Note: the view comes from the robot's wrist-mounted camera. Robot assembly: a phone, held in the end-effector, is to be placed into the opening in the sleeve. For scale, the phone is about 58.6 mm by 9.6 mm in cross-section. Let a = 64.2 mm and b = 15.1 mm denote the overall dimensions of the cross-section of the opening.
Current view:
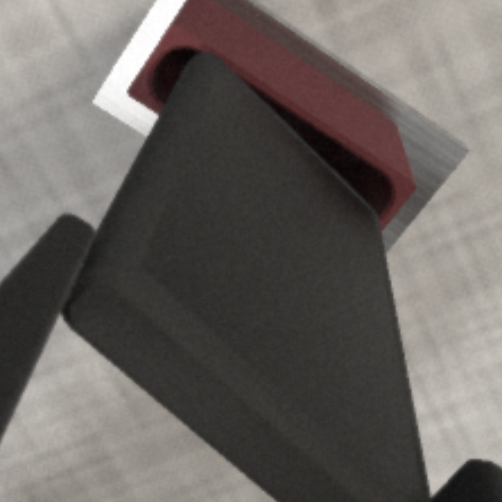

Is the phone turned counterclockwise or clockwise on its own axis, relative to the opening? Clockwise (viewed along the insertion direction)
clockwise
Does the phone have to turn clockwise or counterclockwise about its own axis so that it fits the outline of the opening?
counterclockwise
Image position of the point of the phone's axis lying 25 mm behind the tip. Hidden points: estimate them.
(281, 187)
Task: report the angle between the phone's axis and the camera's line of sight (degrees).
19
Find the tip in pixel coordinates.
(284, 147)
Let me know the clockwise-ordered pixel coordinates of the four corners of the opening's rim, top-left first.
(175, 37), (402, 187), (365, 234), (140, 90)
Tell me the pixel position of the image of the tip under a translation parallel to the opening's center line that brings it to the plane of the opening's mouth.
(284, 141)
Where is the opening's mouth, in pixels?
(274, 140)
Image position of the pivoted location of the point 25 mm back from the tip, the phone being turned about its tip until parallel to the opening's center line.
(282, 189)
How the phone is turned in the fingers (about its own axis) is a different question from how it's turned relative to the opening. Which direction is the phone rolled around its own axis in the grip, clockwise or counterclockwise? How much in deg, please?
11° clockwise
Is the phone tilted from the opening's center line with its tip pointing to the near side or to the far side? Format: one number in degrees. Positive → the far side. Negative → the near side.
+1
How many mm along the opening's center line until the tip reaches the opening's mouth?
3.8 mm
